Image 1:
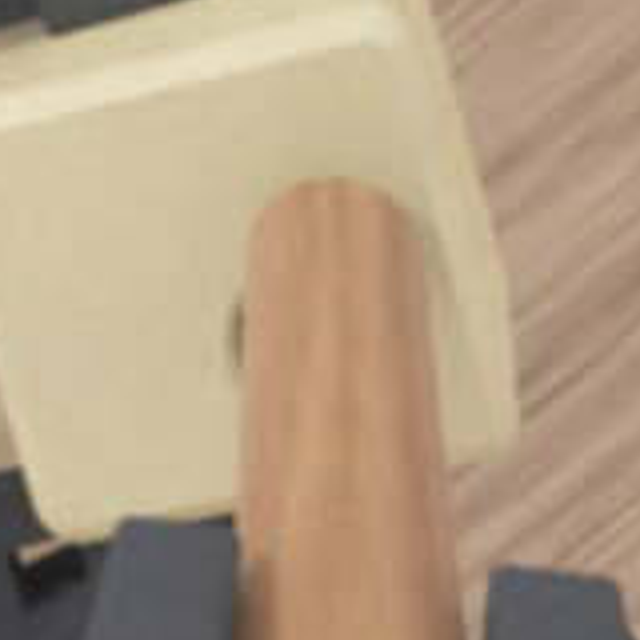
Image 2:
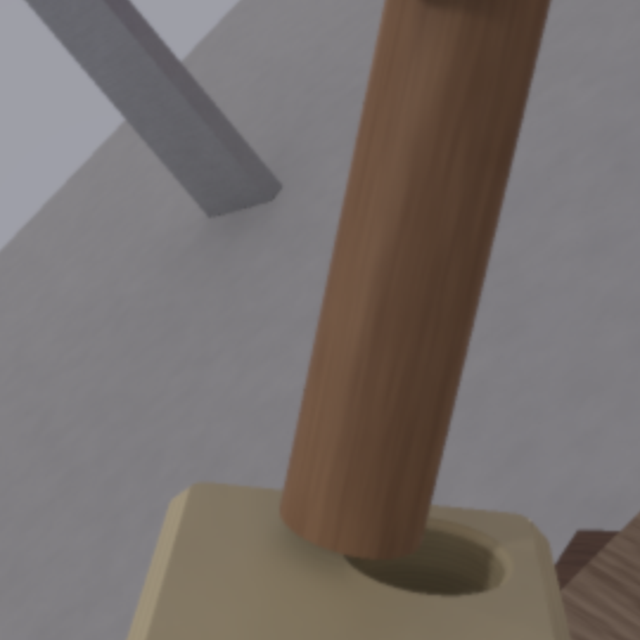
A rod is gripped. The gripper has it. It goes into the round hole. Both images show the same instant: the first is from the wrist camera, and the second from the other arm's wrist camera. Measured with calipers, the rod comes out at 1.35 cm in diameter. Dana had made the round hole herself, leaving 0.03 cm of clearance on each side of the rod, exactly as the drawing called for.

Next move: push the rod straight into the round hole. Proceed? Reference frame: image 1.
No. Tilt the rod's back end 3° to the left and 6° nearer to the camera, pivoting on its tip. Shift the rod 7.6 mm further from the camera. Then guide it straight in.
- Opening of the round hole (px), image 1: (326, 348)
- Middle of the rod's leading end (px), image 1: (334, 259)
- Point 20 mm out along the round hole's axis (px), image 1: (317, 449)
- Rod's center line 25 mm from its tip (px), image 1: (340, 418)
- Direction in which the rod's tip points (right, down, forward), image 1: [0.14, -0.25, 0.96]
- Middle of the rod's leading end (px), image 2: (350, 523)
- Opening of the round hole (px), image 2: (427, 553)
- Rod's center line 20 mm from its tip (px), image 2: (395, 323)
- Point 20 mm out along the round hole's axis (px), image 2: (448, 347)
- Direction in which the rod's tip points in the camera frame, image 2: [-0.16, 0.94, 0.29]
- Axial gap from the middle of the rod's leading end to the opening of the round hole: 1.0 mm
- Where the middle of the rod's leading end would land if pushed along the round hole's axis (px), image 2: (349, 533)
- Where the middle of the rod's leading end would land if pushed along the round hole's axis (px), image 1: (334, 255)
